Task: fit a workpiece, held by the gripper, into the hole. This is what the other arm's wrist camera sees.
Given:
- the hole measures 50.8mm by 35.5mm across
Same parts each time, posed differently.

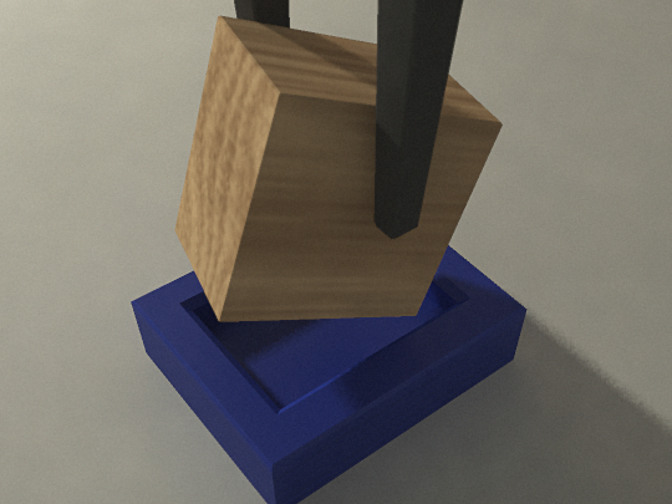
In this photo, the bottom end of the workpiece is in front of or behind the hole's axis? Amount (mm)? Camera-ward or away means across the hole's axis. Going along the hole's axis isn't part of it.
3 mm in front
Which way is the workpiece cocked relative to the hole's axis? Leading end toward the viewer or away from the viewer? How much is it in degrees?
11° toward
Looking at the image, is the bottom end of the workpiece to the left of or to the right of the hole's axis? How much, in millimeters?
6 mm left
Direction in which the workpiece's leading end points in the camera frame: [-0.31, 0.74, 0.60]

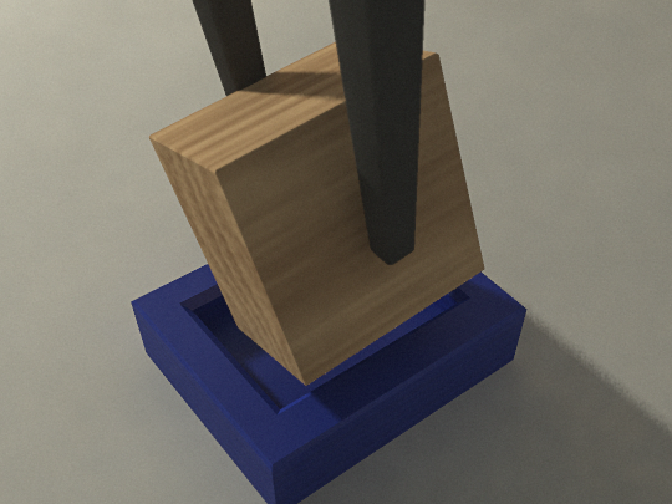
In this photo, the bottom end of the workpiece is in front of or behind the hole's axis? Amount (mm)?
8 mm in front
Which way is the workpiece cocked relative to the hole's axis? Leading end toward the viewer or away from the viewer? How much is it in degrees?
13° toward
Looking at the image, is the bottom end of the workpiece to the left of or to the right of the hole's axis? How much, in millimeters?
7 mm right
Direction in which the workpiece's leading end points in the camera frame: [0.27, 0.75, 0.61]
